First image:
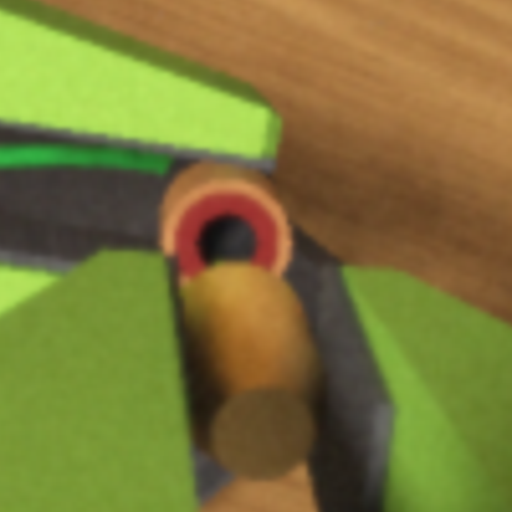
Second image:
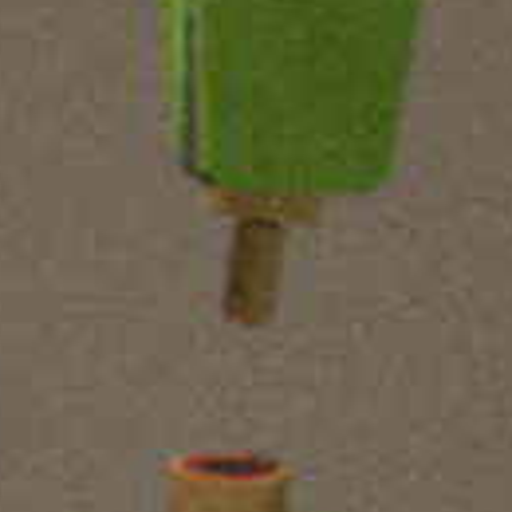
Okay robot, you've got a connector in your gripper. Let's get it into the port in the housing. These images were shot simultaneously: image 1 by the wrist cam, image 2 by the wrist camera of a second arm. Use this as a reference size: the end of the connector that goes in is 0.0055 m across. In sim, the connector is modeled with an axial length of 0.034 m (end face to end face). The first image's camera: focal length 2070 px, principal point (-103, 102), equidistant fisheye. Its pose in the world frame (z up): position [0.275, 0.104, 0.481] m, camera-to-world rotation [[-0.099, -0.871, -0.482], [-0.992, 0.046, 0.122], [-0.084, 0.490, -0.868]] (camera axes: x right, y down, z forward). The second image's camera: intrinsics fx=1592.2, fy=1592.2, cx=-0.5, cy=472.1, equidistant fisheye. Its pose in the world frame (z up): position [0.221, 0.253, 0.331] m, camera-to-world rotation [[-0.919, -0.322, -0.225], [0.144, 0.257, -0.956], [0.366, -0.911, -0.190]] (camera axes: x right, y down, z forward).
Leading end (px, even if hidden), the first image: (223, 288)
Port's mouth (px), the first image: (226, 243)
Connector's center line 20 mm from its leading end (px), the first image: (245, 368)
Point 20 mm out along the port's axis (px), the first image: (236, 293)
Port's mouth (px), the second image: (230, 467)
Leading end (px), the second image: (247, 324)
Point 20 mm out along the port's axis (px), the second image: (241, 280)
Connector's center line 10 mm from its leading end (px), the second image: (259, 228)
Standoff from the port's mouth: 15.5 mm
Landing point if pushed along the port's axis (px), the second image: (238, 469)
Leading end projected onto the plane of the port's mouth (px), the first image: (217, 250)
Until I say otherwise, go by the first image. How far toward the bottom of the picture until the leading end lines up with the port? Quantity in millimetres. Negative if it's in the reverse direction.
-0.7
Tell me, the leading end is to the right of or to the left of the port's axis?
Left
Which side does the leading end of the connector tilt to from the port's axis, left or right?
Left
